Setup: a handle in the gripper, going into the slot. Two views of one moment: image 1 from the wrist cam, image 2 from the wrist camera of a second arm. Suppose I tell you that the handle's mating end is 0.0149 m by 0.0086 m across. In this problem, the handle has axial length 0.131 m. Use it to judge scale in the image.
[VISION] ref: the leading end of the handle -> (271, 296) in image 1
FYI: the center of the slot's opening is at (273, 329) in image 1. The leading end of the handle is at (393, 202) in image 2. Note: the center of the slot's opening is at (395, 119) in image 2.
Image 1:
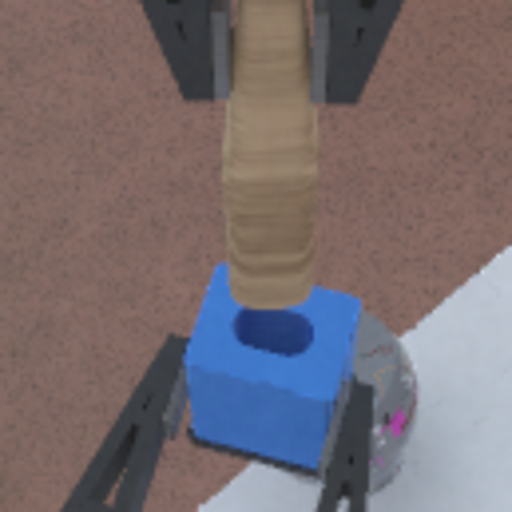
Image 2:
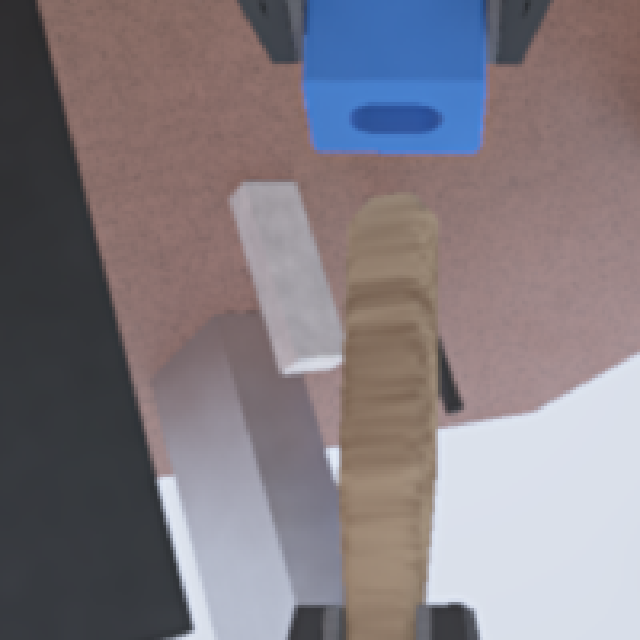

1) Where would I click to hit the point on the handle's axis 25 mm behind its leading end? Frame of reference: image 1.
(271, 223)
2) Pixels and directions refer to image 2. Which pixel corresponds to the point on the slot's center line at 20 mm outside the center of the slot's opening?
(393, 227)
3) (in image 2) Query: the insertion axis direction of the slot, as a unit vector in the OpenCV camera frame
[0.02, -0.93, 0.38]
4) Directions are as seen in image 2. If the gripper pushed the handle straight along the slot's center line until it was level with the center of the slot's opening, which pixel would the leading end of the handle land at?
(394, 114)
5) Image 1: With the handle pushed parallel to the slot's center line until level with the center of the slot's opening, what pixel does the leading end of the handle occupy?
(271, 337)
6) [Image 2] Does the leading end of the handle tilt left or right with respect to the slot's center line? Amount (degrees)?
0.0°
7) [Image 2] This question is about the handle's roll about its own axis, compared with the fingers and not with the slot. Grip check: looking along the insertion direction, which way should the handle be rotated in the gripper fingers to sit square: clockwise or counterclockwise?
Clockwise
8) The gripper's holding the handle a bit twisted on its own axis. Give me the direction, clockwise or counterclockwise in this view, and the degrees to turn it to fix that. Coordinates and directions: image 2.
Clockwise, 5.5°
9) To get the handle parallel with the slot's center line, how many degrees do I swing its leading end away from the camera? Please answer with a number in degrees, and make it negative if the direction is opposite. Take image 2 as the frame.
0.0
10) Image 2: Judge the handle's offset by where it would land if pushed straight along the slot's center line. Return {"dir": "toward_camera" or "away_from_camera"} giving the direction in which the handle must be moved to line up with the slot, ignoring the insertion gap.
{"dir": "away_from_camera"}
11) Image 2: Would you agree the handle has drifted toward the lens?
Yes
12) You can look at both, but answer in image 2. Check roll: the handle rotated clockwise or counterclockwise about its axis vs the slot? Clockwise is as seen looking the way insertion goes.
counterclockwise
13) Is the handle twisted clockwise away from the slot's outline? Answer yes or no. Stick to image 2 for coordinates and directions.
No
